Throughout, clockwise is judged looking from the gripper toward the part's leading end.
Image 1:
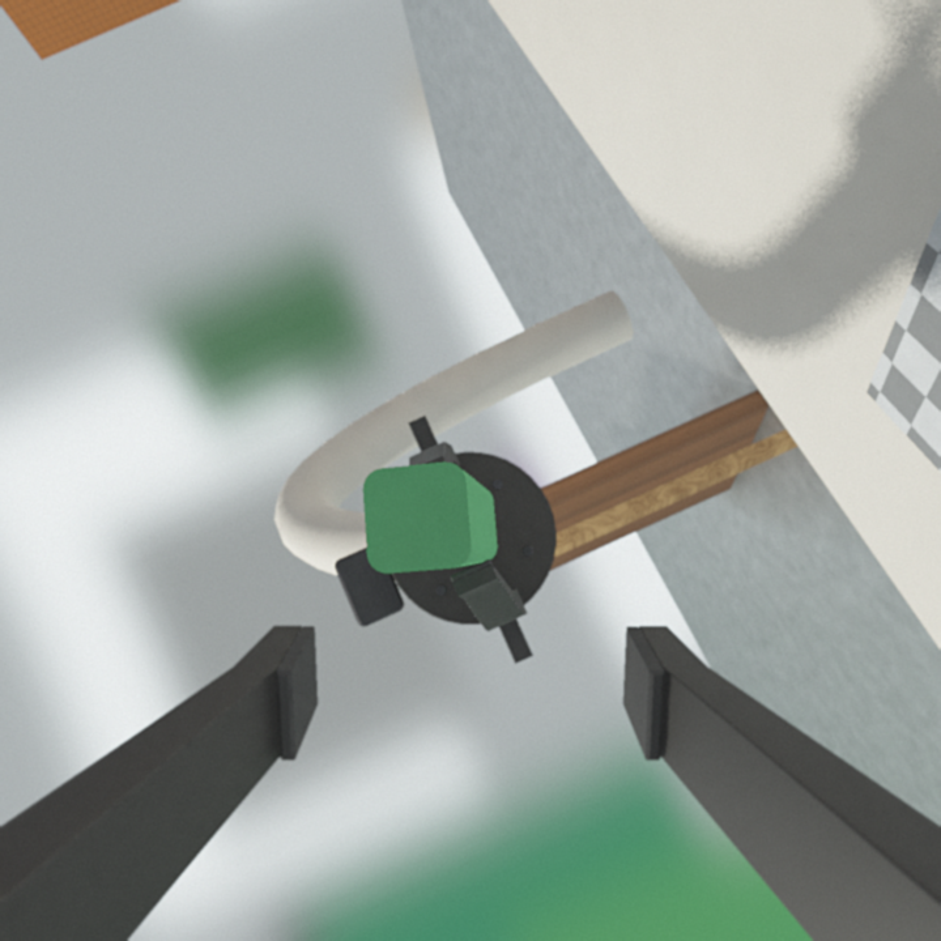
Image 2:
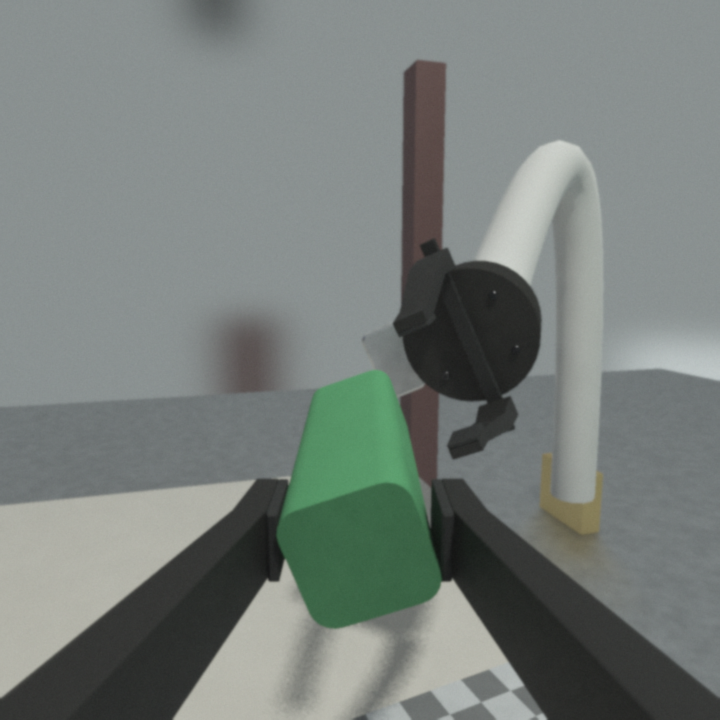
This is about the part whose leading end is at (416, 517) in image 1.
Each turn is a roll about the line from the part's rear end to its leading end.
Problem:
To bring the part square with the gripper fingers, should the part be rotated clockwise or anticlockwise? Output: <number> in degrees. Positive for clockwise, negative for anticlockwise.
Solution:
19.6
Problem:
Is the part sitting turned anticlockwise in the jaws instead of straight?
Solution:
Yes
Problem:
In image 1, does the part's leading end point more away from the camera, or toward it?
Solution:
Toward
